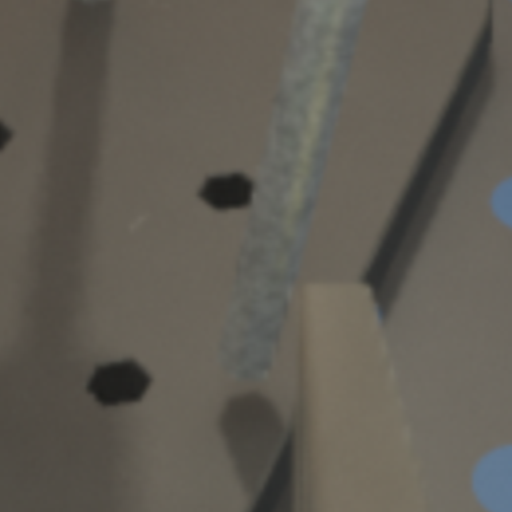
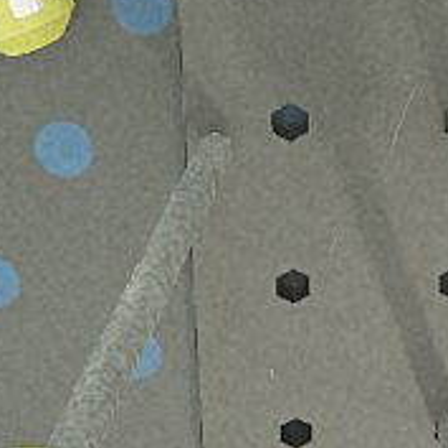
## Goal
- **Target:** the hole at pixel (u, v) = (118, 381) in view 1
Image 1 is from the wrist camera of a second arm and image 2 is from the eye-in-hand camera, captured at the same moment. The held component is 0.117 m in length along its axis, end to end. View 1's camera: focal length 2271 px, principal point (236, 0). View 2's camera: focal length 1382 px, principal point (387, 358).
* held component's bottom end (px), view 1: (244, 364)
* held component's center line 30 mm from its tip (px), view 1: (317, 59)
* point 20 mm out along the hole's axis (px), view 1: (100, 197)
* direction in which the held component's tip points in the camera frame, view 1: [-0.18, 0.84, 0.52]
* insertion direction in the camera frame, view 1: [0.04, 0.81, 0.59]
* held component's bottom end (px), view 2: (216, 146)
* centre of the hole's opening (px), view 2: (290, 123)
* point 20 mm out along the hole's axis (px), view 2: (290, 168)
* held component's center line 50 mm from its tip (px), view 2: (121, 345)
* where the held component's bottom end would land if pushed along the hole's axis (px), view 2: (217, 140)
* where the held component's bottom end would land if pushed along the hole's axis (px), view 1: (245, 390)
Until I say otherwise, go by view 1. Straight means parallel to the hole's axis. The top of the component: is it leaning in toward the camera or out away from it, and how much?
Out away from the camera, 3 degrees
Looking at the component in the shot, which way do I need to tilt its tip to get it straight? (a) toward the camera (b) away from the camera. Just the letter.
b
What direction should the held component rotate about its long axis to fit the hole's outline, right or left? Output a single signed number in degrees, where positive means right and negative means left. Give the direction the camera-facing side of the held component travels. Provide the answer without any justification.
-1
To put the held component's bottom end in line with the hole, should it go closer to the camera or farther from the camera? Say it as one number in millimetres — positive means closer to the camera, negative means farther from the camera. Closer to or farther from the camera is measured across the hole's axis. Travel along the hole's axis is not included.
-2.2
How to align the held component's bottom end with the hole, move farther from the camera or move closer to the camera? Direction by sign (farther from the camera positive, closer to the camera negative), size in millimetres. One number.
2.2
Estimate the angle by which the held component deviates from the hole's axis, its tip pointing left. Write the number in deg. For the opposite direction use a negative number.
13
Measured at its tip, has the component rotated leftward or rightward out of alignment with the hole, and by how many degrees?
Leftward, 13°
